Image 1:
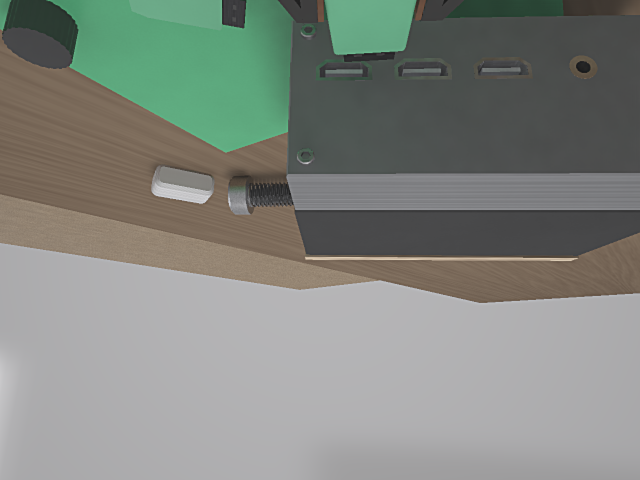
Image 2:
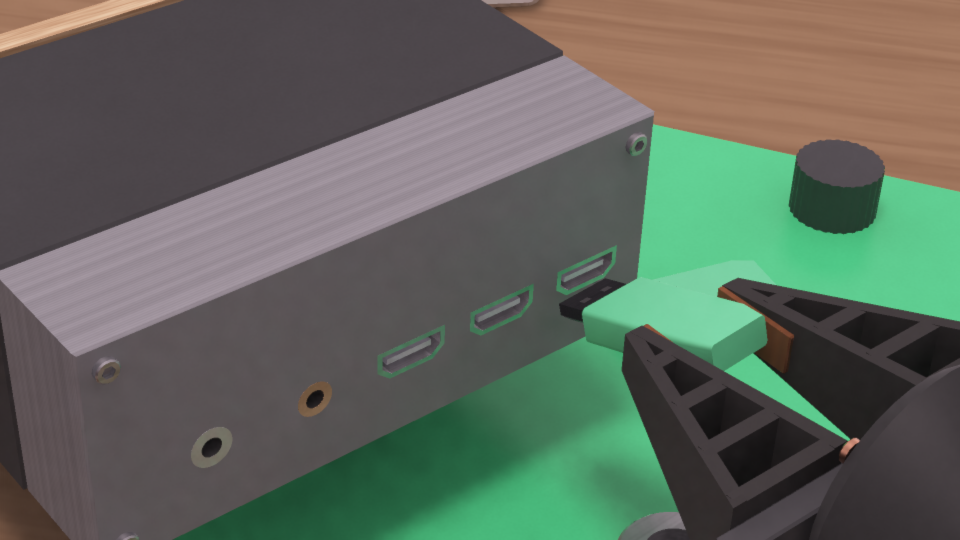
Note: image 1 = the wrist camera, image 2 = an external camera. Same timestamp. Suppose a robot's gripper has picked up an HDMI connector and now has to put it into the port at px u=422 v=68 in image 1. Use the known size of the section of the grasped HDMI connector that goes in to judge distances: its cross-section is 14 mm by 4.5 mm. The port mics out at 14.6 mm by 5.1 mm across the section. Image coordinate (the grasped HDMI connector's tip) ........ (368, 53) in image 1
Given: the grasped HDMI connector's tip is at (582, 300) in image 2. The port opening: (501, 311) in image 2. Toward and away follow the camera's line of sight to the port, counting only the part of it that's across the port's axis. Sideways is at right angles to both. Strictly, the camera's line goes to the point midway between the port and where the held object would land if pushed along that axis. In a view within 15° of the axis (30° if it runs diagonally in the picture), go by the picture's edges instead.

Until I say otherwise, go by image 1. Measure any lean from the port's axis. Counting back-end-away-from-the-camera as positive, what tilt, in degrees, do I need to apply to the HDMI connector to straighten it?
18 degrees
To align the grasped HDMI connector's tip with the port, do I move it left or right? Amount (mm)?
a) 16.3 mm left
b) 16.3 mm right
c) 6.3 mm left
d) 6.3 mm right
b
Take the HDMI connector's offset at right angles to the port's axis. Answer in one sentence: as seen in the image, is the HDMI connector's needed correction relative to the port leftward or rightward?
Its needed correction is rightward.
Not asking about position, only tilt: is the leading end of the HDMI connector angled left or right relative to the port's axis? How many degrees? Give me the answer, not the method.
1° right
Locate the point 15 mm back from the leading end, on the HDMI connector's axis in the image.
(369, 27)
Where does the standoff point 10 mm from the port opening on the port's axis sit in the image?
(430, 44)
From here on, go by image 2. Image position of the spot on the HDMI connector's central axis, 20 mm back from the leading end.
(652, 319)
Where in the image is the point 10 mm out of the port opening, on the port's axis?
(532, 335)
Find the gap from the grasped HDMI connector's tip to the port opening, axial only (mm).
6.8
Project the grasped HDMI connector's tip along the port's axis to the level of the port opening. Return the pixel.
(561, 284)
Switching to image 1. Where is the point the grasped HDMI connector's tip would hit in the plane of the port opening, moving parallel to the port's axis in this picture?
(366, 69)
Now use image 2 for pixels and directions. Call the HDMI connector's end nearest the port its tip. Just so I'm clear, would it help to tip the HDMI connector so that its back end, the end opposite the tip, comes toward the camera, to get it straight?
No
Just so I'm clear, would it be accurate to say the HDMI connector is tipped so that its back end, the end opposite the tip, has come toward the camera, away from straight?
Yes
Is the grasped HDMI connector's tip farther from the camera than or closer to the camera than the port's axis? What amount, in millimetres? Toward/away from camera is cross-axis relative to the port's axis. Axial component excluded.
11.2 mm farther
